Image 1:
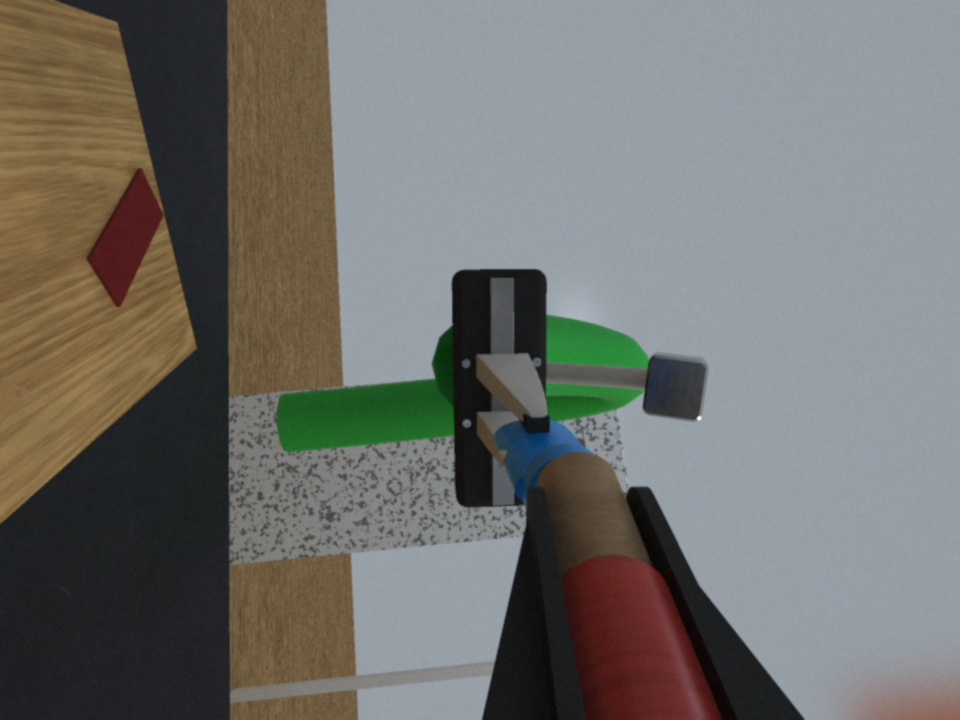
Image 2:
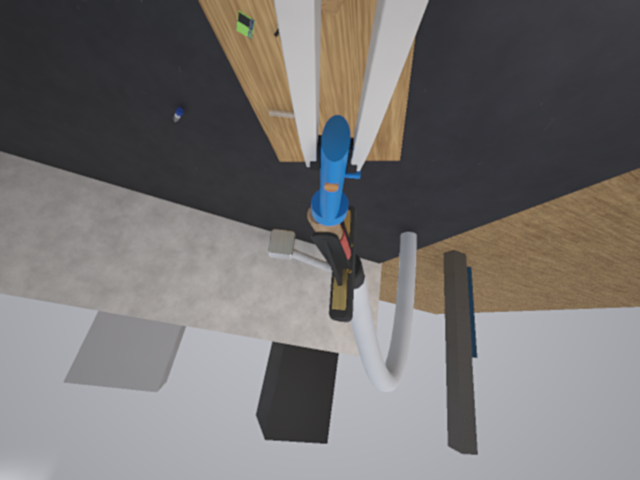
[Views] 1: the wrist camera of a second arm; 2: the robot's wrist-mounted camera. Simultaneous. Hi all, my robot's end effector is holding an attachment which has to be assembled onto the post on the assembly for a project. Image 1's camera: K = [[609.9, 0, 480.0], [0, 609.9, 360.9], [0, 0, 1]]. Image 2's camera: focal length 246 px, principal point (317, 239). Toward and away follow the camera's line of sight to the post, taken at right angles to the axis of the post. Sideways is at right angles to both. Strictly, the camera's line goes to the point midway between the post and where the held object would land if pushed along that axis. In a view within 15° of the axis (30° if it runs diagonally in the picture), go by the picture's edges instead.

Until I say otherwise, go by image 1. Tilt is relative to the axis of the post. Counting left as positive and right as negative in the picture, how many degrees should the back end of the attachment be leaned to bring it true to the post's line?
-8°

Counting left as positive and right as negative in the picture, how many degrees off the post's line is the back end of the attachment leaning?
8°

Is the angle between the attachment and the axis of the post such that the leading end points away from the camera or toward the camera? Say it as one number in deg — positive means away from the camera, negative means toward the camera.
-11

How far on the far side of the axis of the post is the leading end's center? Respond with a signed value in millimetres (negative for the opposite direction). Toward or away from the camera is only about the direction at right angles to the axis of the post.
7.4

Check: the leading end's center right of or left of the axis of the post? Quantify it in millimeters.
2.0 mm left
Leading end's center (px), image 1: (572, 499)
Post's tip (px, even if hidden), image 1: (576, 484)
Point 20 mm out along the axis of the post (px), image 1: (566, 449)
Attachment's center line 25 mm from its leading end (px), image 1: (555, 472)
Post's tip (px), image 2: (320, 212)
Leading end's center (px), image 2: (329, 210)
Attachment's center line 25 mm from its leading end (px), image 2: (330, 191)
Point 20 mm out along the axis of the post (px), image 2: (314, 200)
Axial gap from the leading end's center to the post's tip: 4.3 mm
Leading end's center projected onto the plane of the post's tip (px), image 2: (330, 212)
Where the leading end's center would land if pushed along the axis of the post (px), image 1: (574, 507)

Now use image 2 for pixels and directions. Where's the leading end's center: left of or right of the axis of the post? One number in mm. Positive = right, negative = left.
6.8
